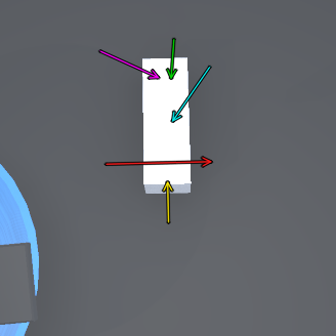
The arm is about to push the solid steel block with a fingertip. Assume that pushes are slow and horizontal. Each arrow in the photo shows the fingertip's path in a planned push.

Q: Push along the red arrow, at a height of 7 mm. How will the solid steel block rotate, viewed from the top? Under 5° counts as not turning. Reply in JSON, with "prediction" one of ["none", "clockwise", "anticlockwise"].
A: {"prediction": "anticlockwise"}

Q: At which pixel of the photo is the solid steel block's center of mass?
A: (166, 126)

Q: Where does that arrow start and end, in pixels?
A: From (105, 164) to (210, 161)
